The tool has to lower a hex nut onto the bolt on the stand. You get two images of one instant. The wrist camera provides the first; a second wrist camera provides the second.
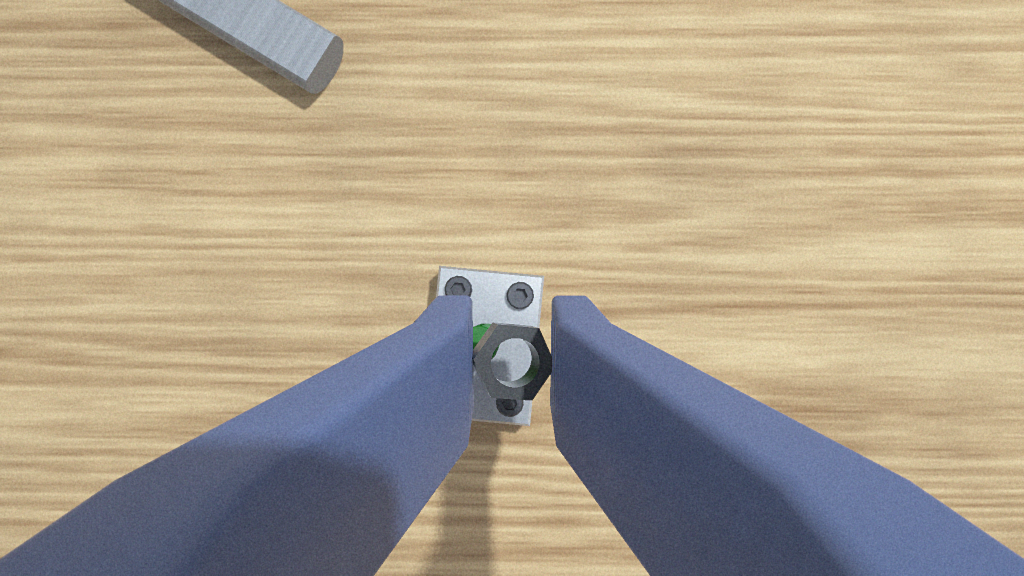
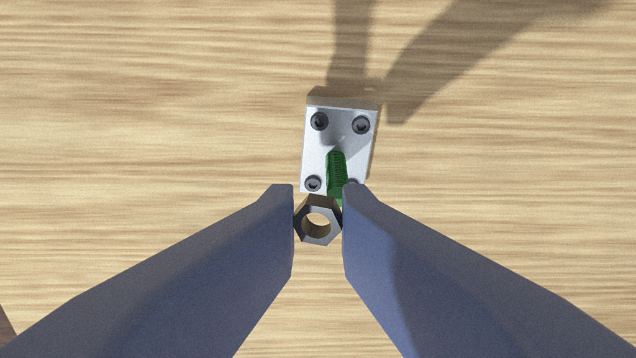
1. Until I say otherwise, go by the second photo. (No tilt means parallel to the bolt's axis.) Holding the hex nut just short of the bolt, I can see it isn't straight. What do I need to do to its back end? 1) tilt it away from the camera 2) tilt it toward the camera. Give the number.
1

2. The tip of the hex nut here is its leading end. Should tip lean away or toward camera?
toward

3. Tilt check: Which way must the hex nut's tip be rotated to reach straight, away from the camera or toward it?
The tip must be rotated 3° toward the camera.

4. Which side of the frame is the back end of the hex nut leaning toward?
Left

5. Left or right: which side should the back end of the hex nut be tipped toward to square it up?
Right

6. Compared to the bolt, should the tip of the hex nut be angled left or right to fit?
Left.

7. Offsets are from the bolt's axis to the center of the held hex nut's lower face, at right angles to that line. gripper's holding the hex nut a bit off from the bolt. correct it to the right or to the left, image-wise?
to the right

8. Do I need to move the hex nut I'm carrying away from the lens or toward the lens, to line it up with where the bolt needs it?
I need to move it away from the lens.

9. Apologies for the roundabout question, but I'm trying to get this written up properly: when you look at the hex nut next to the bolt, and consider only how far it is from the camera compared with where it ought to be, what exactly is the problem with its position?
It's too close to the camera

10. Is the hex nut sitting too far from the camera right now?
No
